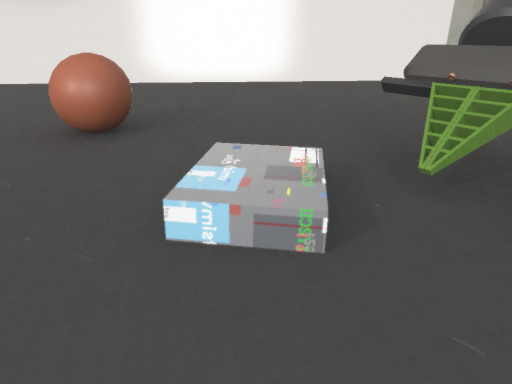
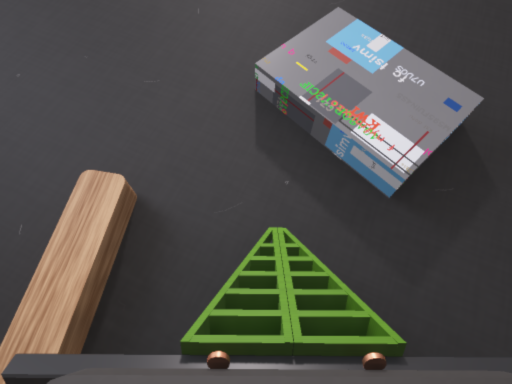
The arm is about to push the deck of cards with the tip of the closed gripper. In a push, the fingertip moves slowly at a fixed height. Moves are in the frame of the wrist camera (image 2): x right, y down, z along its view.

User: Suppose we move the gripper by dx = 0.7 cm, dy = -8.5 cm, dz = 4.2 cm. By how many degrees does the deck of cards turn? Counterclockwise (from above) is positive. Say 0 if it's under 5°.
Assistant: -18

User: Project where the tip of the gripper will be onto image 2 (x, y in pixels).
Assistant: [284, 63]

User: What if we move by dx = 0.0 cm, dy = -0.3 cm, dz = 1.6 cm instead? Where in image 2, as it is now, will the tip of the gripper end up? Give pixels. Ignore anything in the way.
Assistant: [274, 220]
